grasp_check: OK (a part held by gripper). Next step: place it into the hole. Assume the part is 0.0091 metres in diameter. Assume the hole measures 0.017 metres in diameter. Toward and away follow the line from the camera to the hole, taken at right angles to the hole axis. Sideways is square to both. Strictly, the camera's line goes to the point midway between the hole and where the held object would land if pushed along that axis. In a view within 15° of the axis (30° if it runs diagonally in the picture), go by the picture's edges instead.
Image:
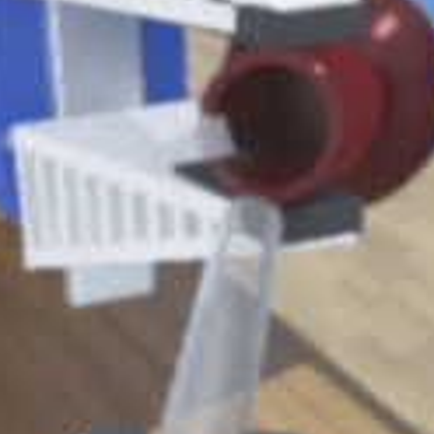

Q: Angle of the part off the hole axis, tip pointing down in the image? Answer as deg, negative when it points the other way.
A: -12
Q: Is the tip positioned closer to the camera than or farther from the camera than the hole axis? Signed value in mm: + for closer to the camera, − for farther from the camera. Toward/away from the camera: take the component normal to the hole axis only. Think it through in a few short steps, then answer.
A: Tip at [250, 227], hole at [268, 127]
Gap along the axis ≈ 1.2 mm
Pushed straight in, it lands at [252, 226]
Its miss has a component of 62.4 px farther from the camera
Scale that way ≈ 6.94 px/mm
Offset = 62.4 / 6.94 = 9.0 mm
Final answer: -9.0
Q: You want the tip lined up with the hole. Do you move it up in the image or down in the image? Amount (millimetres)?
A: 10.6 mm up
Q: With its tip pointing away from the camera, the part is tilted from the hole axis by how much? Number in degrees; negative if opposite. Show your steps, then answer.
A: Tip at [250, 227]
50 mm back along its center line: [220, 363]
If it were straight, that would be at [143, 304]
The difference has a component of 33.1 px closer to the camera
At about 8.26 px/mm, that's 33.1 / 8.26 = 4.0 mm
Its rear end leans asin(4.0 / 50) = 5° that way, so its tip points farther from the camera
Final answer: 5
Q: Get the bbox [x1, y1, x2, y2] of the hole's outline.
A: [210, 63, 328, 189]
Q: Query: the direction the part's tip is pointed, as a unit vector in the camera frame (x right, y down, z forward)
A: [0.13, -0.51, 0.85]
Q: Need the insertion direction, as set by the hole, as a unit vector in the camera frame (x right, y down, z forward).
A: [0.30, -0.38, 0.87]
